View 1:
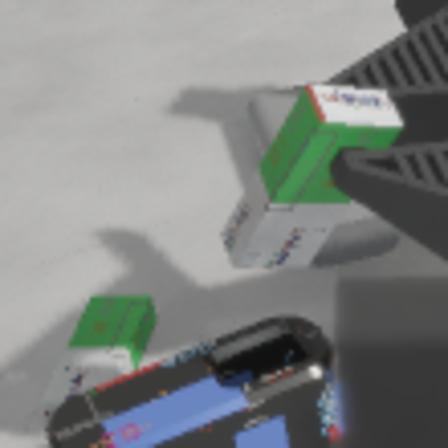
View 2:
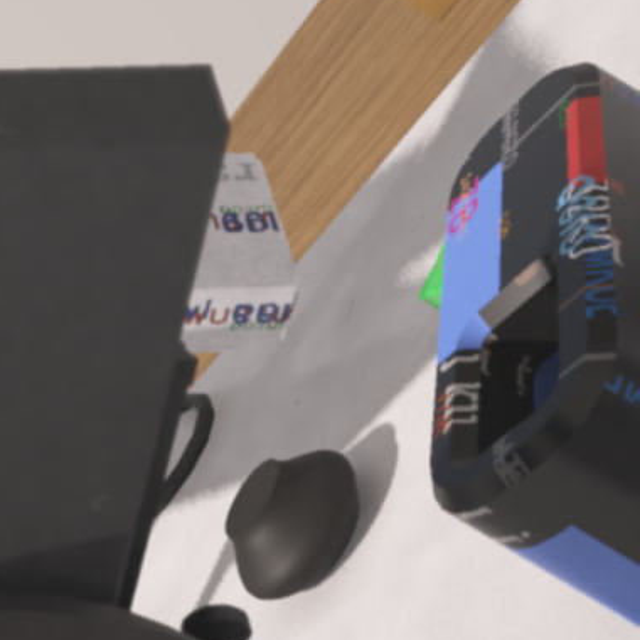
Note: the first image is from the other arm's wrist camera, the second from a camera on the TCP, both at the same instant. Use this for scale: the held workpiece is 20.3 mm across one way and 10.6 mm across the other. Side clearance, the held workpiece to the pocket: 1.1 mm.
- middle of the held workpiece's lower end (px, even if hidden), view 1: (263, 252)
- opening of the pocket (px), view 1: (259, 354)
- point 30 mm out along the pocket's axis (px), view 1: (241, 258)
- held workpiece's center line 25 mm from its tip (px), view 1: (306, 182)
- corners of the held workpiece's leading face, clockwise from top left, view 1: (222, 237), (291, 236), (303, 266), (233, 268)
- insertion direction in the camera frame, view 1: [0.05, 0.70, 0.71]
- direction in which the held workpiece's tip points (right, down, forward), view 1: [-0.47, 0.50, 0.73]
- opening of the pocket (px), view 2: (503, 357)
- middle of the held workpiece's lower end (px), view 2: (271, 249)
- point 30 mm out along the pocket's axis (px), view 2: (272, 218)
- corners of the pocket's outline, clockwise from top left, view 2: (467, 329), (544, 262), (546, 390), (461, 457)
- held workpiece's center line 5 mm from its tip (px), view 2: (225, 250)
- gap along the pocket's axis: 29.4 mm
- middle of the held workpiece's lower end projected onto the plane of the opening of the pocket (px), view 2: (503, 389)
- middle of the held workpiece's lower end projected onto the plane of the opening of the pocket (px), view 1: (278, 346)

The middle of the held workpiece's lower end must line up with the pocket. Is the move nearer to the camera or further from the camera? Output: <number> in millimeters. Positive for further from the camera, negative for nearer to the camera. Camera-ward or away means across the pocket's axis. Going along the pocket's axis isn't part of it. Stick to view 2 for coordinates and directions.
4.7

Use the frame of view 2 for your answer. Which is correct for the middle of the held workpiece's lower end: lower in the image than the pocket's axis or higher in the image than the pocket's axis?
lower

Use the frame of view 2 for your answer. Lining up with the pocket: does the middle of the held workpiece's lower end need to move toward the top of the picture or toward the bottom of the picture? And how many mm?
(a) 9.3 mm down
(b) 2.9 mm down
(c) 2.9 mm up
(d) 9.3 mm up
c

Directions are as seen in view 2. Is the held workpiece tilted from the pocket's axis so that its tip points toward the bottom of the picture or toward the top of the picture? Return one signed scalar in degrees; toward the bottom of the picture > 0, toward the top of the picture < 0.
-32

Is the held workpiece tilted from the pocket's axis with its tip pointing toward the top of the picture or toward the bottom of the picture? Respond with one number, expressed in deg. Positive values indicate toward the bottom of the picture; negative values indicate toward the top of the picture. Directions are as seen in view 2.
-32

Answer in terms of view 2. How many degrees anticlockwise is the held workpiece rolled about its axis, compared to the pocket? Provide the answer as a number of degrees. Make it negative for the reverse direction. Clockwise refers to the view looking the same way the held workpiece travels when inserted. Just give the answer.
-3

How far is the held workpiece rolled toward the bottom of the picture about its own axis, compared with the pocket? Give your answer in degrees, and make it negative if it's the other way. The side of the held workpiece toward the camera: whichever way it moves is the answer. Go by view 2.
3

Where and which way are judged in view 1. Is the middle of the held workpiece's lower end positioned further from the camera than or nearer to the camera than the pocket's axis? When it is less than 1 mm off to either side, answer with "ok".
further

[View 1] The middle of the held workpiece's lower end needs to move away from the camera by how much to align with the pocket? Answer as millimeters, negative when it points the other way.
-1.8
